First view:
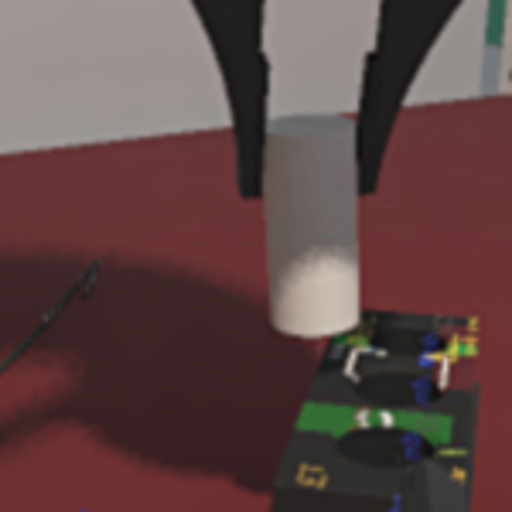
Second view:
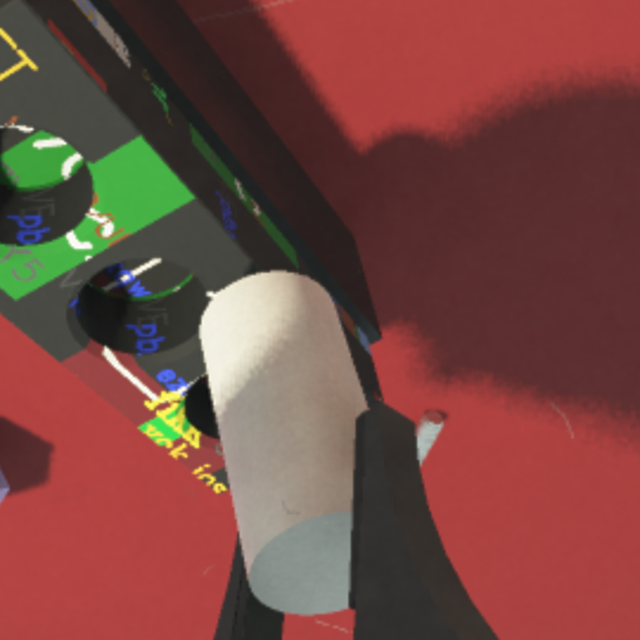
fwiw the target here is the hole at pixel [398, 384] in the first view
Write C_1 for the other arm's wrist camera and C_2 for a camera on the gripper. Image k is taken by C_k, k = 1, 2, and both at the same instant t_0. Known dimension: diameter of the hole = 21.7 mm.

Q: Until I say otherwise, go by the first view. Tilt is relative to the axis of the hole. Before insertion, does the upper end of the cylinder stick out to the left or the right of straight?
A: left
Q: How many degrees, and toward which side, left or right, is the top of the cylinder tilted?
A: 4 degrees, left
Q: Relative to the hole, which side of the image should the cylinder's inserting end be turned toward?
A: Left
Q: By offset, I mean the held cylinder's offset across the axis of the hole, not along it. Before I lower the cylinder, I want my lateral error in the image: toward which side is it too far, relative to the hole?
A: The left.
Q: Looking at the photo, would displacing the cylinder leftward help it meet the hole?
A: No
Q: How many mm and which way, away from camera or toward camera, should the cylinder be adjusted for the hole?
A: 3.8 mm toward the camera.
